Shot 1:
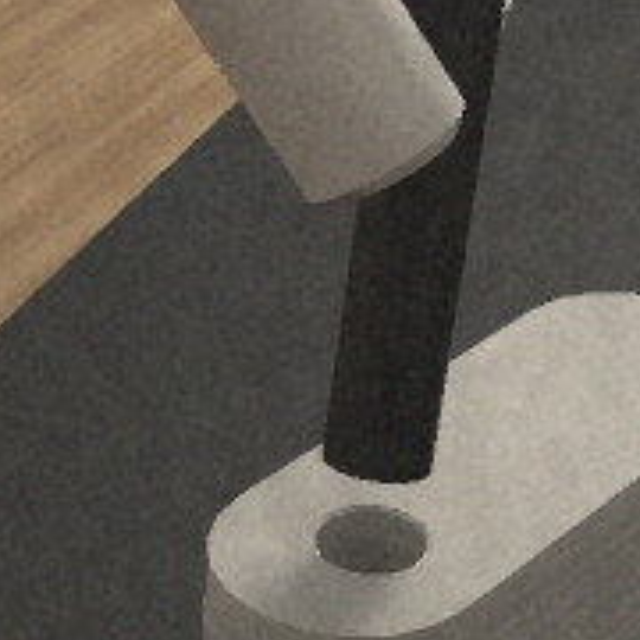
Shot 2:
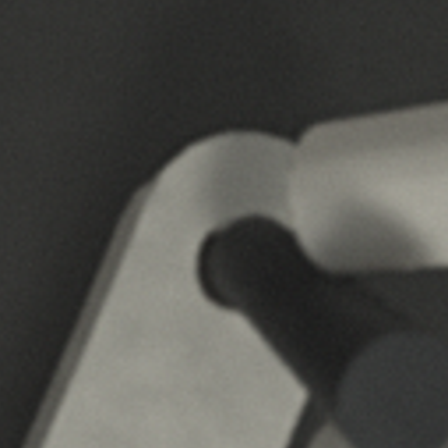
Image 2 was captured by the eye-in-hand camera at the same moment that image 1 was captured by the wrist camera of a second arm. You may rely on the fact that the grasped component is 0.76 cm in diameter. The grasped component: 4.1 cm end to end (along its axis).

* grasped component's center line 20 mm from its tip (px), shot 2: [312, 313]
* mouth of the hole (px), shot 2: [238, 265]
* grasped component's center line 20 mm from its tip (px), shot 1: [418, 180]
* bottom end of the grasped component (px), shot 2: [254, 260]
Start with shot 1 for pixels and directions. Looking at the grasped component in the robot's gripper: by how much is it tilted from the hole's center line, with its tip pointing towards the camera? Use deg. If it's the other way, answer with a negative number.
+14
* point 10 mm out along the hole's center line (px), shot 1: [379, 418]
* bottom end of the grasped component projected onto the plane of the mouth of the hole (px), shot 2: [238, 265]
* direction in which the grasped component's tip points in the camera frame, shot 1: [-0.15, 0.94, 0.30]
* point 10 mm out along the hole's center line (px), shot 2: [265, 256]
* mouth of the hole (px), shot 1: [371, 538]
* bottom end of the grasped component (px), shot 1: [376, 463]
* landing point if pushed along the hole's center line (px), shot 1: [371, 538]
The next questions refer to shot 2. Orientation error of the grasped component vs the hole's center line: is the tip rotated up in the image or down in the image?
up
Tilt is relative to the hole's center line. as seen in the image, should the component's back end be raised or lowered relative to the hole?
it should be raised.
